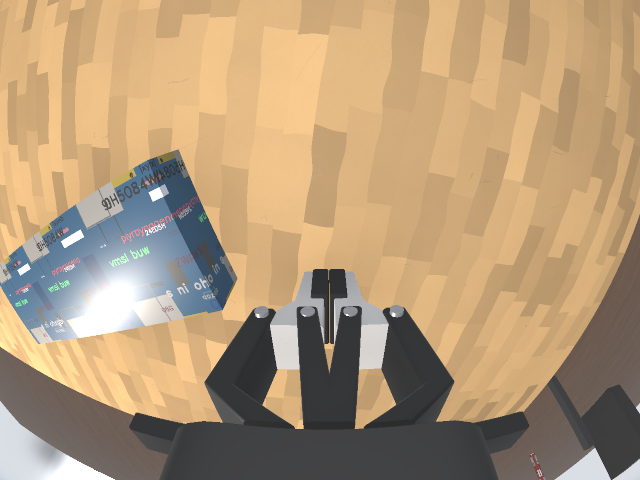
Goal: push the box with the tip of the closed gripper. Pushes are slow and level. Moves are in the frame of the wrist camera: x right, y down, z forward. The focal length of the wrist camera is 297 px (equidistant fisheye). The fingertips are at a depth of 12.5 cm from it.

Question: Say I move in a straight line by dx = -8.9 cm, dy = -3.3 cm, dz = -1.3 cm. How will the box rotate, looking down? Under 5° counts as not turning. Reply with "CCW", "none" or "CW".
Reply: CCW
